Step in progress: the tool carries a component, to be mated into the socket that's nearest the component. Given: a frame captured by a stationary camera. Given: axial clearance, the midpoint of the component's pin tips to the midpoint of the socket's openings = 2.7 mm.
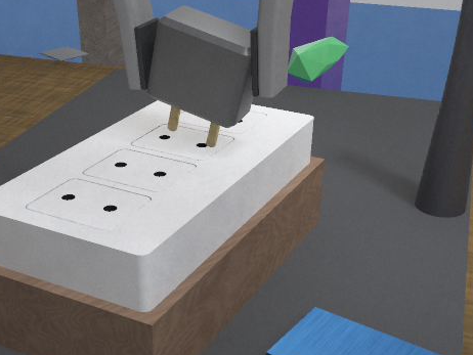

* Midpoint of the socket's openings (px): (183, 141)
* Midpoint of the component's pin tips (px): (191, 137)
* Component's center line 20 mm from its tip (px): (200, 95)
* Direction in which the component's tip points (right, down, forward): [-0.21, 0.74, 0.63]
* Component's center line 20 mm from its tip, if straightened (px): (190, 92)
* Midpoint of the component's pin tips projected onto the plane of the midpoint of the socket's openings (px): (191, 143)
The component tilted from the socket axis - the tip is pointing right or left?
Left
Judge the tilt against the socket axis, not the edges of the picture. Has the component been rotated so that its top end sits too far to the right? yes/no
yes
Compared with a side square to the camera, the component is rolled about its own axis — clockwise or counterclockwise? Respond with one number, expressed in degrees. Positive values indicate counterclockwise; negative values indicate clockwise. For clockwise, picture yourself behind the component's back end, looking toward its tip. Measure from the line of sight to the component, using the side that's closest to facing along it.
-19
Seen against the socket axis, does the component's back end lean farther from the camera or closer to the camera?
Closer
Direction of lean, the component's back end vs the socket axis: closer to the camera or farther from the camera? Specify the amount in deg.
7 degrees closer
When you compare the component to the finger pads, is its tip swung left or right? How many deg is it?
18 degrees left
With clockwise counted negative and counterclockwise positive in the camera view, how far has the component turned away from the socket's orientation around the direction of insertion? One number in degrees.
+5°
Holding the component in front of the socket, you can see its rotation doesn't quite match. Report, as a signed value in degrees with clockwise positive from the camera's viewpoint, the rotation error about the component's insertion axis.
-5 degrees
